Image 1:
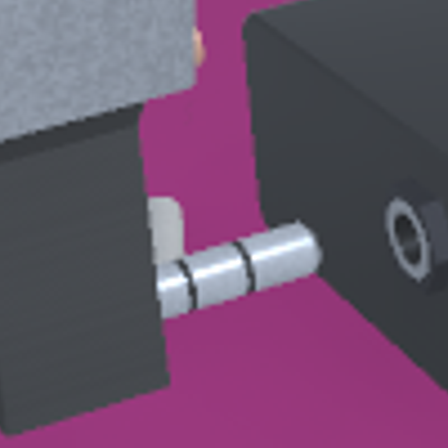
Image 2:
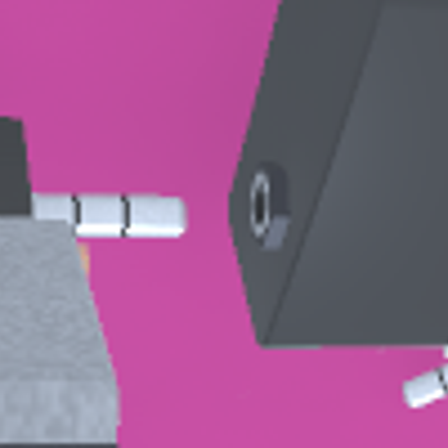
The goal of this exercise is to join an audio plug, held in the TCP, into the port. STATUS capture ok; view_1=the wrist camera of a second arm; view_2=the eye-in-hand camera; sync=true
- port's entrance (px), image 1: [407, 239]
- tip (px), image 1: [311, 245]
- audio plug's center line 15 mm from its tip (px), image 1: [197, 280]
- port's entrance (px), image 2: [260, 204]
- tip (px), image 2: [183, 217]
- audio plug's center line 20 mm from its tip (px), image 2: [54, 215]
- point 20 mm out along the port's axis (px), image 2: [135, 201]
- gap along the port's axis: 12.9 mm
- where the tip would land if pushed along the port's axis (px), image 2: [263, 218]
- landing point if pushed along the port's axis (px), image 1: [406, 216]

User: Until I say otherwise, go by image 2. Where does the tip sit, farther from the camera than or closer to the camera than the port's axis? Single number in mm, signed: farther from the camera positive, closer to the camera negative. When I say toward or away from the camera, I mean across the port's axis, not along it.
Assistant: -2.2

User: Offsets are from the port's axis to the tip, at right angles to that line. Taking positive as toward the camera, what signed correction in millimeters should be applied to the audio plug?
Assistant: -2.2 mm

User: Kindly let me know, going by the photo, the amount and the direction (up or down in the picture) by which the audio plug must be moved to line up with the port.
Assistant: Up, 2.2 mm

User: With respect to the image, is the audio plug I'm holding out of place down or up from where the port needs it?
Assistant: down

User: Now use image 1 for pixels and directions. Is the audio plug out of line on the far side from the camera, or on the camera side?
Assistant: On the camera side, 1.7 mm.

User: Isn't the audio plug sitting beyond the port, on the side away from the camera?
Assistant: No
